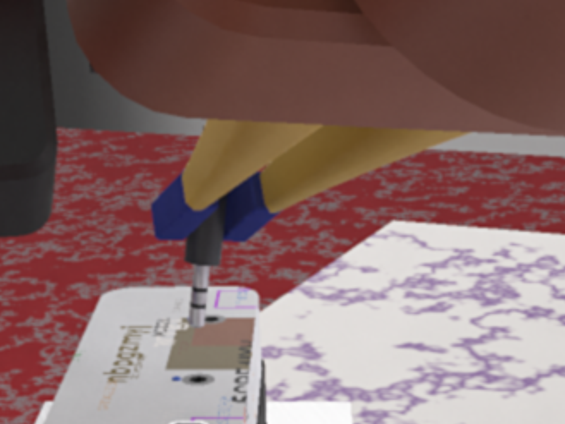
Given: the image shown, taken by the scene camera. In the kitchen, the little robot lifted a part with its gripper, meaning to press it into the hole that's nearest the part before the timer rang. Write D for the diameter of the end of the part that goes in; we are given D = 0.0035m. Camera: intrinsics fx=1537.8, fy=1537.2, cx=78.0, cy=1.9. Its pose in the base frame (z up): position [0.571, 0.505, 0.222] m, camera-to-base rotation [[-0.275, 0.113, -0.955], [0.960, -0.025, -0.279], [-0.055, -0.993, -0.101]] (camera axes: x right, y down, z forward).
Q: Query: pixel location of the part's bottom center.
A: x=195, y=326
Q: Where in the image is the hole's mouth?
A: x=198, y=379
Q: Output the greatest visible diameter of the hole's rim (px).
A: 18 px
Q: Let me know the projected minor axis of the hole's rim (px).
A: 6 px
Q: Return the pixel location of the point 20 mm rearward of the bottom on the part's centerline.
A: x=205, y=234
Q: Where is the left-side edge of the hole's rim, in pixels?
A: x=189, y=379
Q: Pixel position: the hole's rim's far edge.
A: x=198, y=376
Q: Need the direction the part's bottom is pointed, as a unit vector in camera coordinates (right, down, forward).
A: [-0.09, 0.99, 0.05]
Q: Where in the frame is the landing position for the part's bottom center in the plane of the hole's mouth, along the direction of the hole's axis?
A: x=198, y=379
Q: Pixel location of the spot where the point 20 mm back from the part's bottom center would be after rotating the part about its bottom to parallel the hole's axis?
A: x=191, y=235
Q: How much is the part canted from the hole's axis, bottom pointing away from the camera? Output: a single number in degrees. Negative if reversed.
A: -3
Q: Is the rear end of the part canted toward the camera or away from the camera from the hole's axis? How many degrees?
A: Away, 3°
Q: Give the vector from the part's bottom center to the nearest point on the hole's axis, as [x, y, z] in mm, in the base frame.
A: [-0.1, -0.1, 0.0]
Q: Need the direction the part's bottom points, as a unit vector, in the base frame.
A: [0.09, -0.13, -0.99]
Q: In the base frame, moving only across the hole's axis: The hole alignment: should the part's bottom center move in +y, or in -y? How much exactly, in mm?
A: -y, 0.1 mm
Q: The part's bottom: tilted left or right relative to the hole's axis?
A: Left
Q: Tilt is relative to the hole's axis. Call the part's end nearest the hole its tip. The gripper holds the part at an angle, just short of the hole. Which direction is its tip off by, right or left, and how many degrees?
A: Left, 8 degrees
